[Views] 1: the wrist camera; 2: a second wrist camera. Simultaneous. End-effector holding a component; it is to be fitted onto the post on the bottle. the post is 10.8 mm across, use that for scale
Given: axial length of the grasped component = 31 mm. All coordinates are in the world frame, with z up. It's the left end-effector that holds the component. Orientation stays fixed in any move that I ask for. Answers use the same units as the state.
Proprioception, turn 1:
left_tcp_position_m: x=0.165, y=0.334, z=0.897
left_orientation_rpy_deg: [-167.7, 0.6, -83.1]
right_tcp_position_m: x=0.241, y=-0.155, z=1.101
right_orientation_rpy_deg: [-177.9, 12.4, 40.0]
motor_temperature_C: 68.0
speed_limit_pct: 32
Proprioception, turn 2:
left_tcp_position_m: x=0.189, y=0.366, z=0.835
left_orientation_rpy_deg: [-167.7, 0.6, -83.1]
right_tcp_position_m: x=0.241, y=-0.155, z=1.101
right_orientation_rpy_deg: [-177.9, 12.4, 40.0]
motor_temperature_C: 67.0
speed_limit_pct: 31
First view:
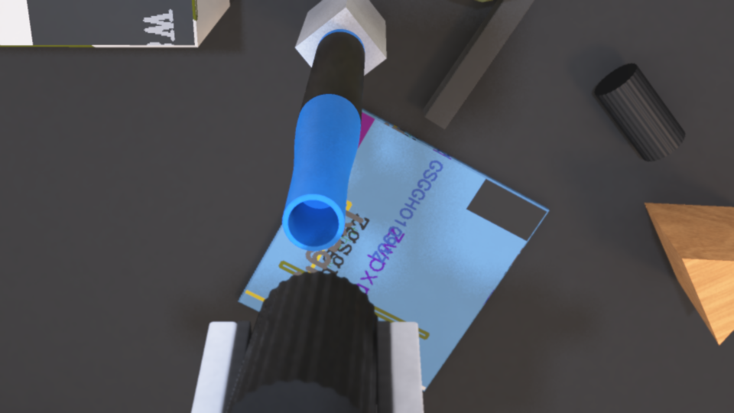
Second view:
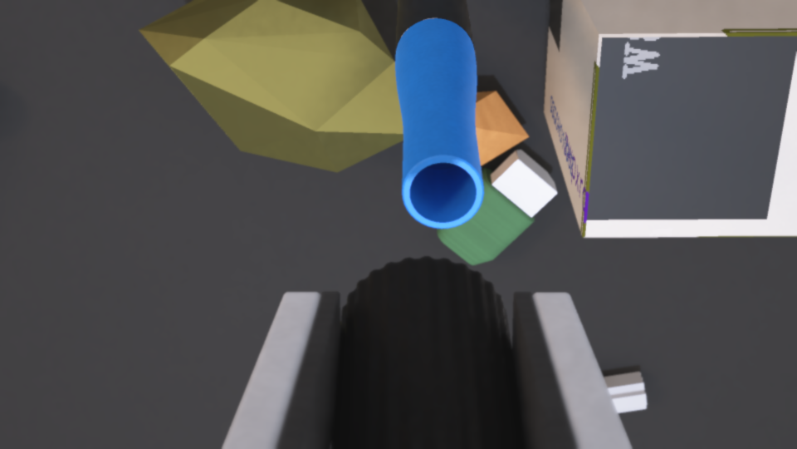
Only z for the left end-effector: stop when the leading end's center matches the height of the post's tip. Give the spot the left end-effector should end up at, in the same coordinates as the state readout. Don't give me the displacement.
x=0.189, y=0.366, z=0.802

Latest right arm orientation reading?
[-177.9, 12.4, 40.0]

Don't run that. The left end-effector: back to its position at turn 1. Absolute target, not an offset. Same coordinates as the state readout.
x=0.165, y=0.334, z=0.897
